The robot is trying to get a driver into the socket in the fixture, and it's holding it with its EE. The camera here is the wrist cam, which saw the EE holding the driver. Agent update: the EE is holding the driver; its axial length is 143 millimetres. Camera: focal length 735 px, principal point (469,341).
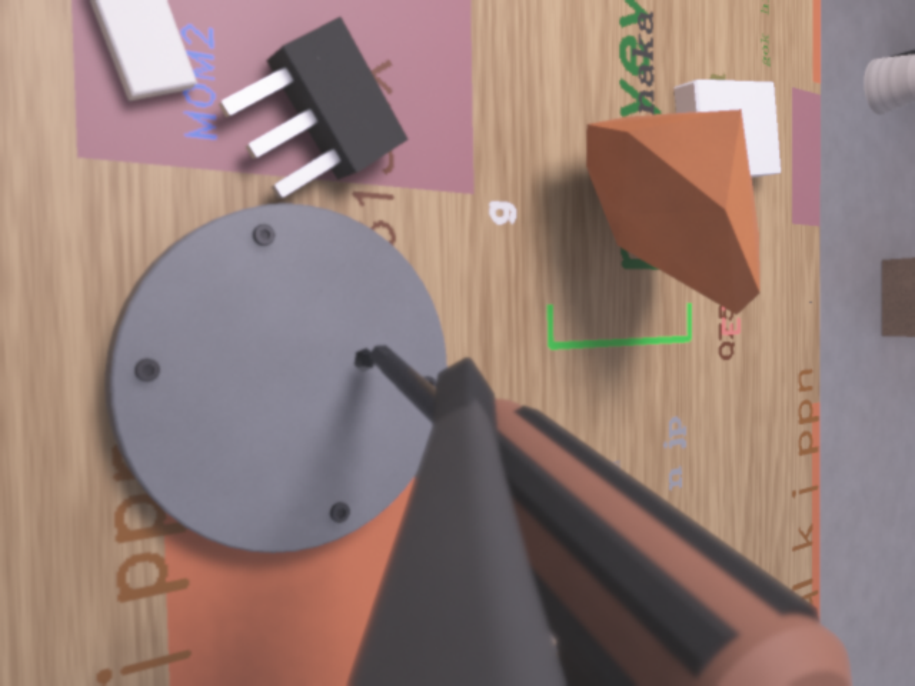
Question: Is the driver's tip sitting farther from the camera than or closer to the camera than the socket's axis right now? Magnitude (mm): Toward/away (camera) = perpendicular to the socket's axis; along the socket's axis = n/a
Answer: 0 mm
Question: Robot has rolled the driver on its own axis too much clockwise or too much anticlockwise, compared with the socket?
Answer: clockwise
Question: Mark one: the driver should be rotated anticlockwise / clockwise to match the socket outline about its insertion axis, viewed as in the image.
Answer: anticlockwise
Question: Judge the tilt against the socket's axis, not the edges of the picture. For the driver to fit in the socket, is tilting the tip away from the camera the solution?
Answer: No
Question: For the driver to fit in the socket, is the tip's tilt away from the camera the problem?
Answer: Yes
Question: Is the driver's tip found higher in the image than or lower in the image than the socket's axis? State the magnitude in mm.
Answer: 2 mm higher
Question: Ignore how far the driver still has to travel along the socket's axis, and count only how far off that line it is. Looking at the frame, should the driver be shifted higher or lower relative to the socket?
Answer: Lower
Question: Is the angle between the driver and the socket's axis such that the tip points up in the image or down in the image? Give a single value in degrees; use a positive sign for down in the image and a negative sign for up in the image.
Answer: -15
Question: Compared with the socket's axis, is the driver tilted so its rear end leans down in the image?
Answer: Yes
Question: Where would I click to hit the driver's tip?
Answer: (379,354)
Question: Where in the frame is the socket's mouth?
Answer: (364,359)
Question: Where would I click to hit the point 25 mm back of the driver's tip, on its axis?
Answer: (410,383)
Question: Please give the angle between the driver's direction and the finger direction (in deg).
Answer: 24
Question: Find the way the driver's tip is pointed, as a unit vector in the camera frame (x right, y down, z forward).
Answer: [-0.41, -0.27, 0.87]
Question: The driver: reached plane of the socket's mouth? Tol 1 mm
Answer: No
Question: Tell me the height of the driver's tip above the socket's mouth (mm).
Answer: 9
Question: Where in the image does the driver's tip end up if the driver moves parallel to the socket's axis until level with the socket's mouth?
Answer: (364,353)
